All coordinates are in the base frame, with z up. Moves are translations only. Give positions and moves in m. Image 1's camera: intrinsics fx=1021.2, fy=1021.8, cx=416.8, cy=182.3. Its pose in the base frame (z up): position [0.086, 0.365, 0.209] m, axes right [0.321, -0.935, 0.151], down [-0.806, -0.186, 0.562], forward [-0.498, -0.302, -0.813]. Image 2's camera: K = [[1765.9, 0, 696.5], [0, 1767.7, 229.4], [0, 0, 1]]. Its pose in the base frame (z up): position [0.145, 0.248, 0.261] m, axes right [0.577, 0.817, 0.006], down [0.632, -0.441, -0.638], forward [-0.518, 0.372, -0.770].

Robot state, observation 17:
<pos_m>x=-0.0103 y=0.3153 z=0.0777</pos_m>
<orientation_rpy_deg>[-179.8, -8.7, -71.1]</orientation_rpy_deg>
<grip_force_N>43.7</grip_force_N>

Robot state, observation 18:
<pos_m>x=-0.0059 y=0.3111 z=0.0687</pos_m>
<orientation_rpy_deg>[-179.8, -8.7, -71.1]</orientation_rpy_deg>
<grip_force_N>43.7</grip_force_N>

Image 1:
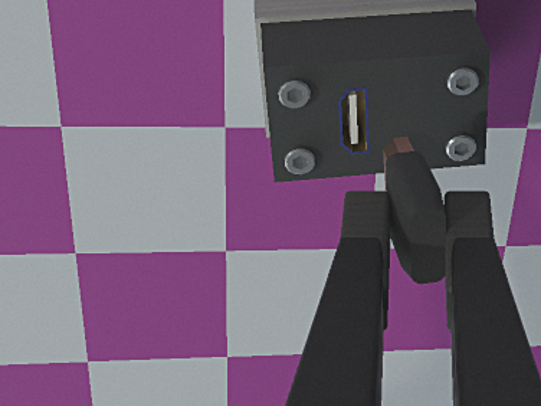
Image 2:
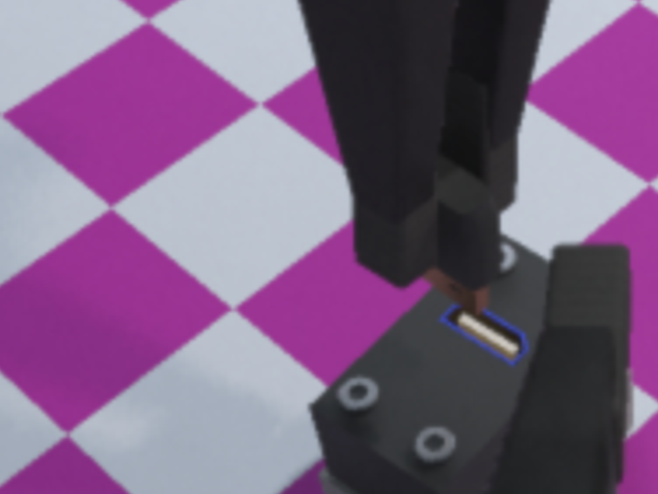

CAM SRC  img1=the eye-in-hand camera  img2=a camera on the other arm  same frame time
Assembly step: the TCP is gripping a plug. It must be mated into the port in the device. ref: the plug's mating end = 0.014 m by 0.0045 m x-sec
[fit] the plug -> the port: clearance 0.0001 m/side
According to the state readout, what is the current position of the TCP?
x=-0.0059 y=0.3111 z=0.0687
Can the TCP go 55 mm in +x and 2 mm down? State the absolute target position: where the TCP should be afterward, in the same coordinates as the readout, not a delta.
x=0.0491 y=0.3111 z=0.0667
